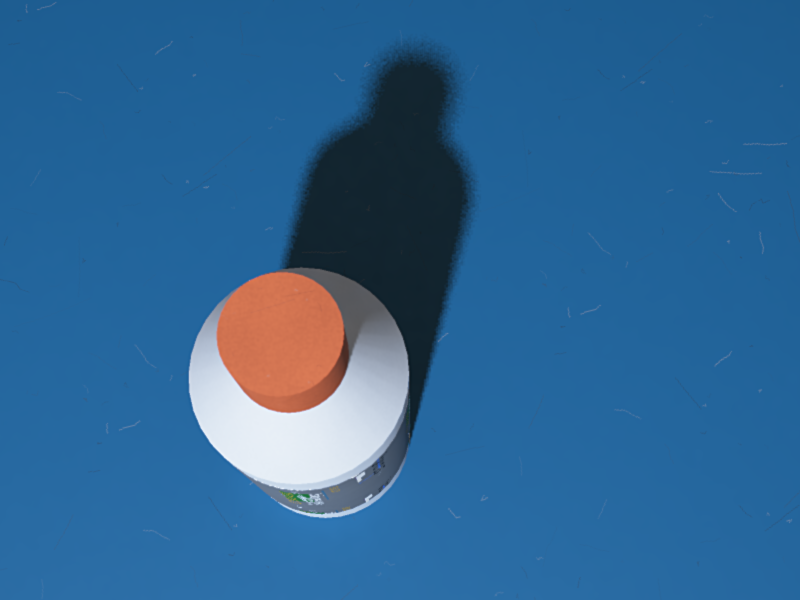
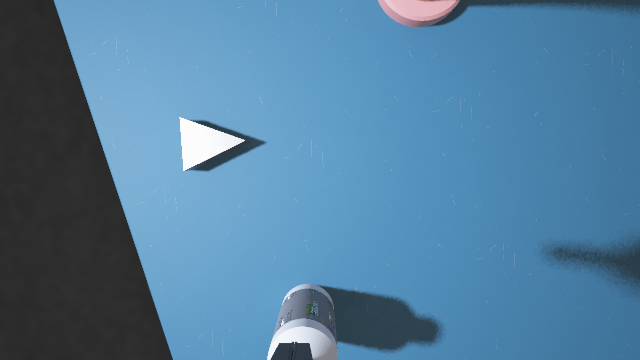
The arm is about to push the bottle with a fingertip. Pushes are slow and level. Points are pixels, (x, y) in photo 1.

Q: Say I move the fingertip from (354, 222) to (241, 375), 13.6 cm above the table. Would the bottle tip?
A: Yes
